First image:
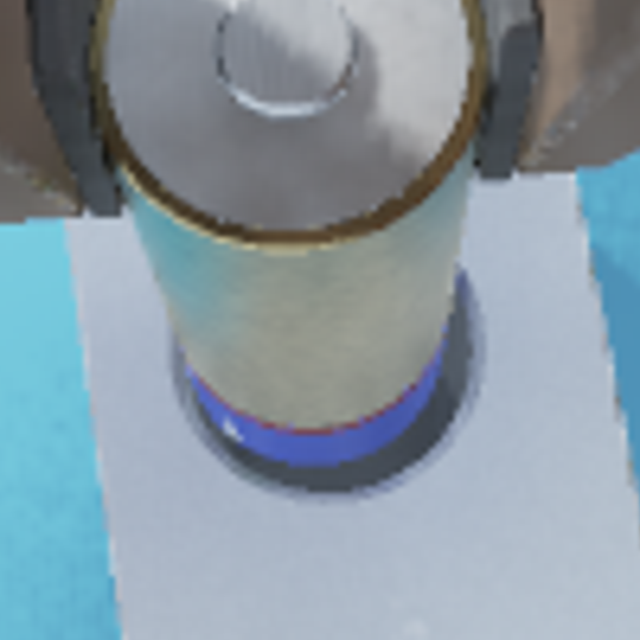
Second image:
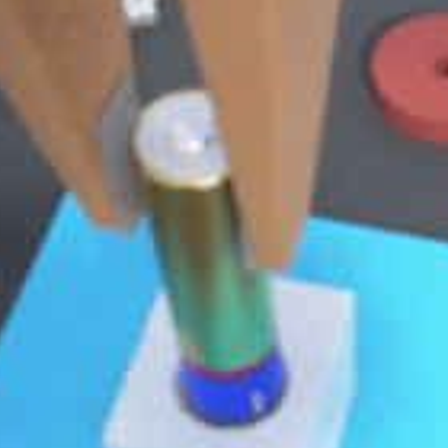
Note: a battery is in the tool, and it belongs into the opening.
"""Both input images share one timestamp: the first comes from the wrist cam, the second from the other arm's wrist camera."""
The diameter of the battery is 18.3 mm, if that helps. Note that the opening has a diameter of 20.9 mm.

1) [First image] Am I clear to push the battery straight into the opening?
Yes. It's lined up and straight, so slide it straight in.
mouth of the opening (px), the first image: x=326, y=345
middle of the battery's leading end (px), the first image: x=313, y=337
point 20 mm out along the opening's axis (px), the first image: x=321, y=284
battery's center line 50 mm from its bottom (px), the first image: x=295, y=144
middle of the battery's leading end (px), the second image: x=234, y=377
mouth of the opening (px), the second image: x=231, y=379
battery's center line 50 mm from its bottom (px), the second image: x=204, y=203
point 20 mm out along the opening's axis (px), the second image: x=221, y=319
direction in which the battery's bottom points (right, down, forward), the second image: [-0.01, 0.49, 0.87]
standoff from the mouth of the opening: 1.8 mm
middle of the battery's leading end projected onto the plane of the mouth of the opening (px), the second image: x=235, y=382
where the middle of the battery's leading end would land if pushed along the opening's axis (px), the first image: x=313, y=342
